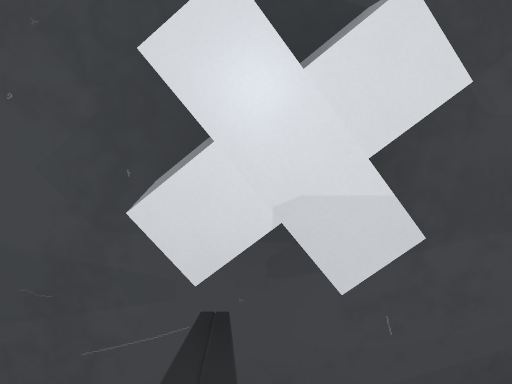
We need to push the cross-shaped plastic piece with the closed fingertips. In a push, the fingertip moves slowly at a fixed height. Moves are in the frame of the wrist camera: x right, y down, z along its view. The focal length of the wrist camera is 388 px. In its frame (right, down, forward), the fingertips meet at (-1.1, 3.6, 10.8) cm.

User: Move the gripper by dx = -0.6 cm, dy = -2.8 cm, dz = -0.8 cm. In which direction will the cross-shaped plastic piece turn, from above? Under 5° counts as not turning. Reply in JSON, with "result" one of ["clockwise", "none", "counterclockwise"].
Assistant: {"result": "clockwise"}

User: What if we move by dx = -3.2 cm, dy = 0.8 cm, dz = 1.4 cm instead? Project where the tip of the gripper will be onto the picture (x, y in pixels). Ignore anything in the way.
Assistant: (118, 332)
